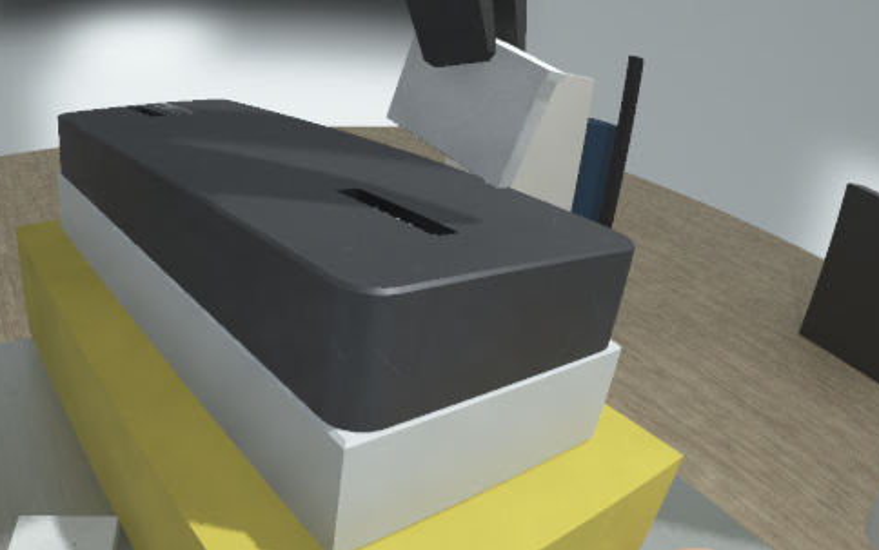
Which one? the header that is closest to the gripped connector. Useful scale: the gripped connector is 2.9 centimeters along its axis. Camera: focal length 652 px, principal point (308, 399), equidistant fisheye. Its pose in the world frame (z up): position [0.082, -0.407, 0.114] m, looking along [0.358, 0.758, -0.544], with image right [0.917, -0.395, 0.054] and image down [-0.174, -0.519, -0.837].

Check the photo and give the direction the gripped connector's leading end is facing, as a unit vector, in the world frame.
[-0.12, 0.23, -0.96]
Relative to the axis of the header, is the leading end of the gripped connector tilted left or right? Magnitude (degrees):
13° left
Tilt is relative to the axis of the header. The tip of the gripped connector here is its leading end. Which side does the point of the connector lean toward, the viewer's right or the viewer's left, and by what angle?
The viewer's left, 13°
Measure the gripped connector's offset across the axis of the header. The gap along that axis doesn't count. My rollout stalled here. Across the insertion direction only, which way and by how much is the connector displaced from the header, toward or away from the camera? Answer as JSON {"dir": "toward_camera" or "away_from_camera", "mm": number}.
{"dir": "away_from_camera", "mm": 9.4}
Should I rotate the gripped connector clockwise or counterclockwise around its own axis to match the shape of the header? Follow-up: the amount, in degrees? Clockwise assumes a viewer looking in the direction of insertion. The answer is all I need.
8° clockwise
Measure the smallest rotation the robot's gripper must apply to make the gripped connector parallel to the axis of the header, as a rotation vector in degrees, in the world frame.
[-14, -7, 0]
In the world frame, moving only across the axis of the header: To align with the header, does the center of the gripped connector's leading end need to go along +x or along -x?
-x
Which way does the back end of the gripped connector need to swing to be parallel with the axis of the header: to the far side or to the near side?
Far side
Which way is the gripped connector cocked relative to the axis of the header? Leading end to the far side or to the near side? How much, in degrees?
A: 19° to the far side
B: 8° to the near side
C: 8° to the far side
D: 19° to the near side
C
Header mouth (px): (392, 209)
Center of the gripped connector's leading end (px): (445, 150)
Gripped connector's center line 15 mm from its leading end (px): (468, 93)
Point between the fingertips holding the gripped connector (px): (475, 64)
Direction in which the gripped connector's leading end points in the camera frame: [-0.25, 0.71, 0.66]
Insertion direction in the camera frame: [-0.05, 0.84, 0.54]
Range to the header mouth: 15.2 cm
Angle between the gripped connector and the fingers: 29°
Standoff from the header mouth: 13.8 mm
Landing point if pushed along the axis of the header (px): (438, 205)
